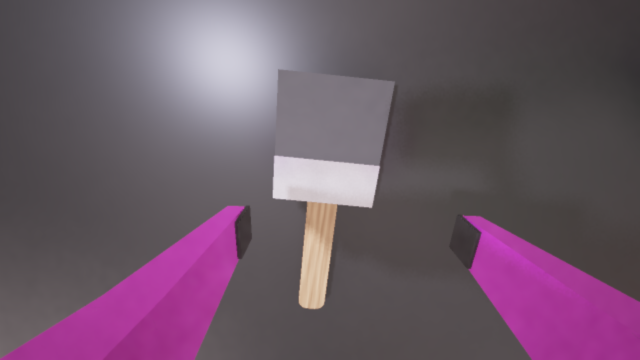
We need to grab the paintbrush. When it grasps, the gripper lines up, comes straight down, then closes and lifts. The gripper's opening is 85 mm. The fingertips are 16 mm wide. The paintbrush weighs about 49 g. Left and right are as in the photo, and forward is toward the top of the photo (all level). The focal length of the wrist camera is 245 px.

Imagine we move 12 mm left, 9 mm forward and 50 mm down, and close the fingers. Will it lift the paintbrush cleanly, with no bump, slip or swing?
Yes

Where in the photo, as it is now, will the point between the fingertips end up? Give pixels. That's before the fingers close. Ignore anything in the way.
[323, 171]

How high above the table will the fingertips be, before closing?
7 mm

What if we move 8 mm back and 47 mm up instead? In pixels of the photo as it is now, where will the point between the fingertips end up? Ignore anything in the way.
[370, 348]

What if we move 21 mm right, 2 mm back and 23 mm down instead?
[388, 207]

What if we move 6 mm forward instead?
[352, 213]

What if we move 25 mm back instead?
[349, 274]

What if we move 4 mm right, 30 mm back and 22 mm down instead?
[353, 254]

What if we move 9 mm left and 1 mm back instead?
[330, 227]

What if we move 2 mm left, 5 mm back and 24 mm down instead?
[342, 211]

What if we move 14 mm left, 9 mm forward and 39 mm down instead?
[320, 177]
